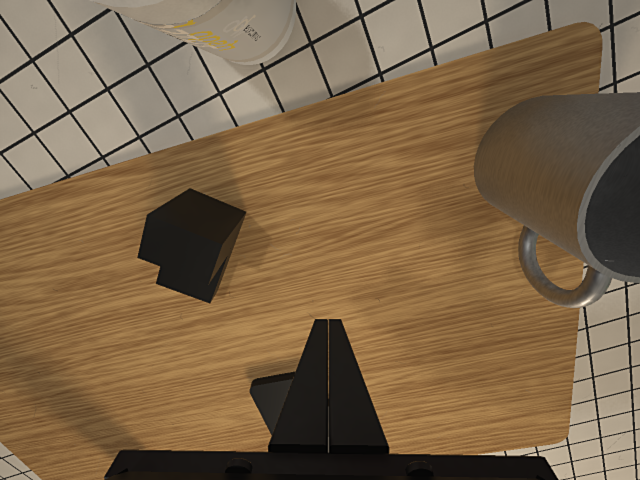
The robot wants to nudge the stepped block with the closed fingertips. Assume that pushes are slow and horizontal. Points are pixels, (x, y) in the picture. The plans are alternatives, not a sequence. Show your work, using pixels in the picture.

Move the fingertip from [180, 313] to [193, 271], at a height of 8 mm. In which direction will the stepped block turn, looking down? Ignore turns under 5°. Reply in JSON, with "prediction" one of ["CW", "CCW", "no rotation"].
Center of mass: [197, 243]
The line of the push goes through the center of mass.
That leaves almost no lever to turn it.
Answer: {"prediction": "no rotation"}

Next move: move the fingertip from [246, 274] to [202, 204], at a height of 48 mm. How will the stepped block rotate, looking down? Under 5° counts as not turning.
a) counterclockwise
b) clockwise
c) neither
Center of mass: [197, 243]
Looking along the push, its line passes 33 mm right of the center of mass.
Pushing on the right turns it counterclockwise.
Answer: a

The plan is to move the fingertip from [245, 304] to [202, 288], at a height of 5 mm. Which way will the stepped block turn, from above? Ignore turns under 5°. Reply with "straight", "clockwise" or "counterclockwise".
Center of mass: [197, 243]
Looking along the push, its line passes 50 mm left of the center of mass.
Pushing on the left turns it clockwise.
Answer: clockwise

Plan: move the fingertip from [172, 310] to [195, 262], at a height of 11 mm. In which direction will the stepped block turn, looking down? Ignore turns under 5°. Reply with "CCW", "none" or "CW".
Center of mass: [197, 243]
Looking along the push, its line passes 3 mm right of the center of mass.
That leaves almost no lever to turn it.
Answer: none
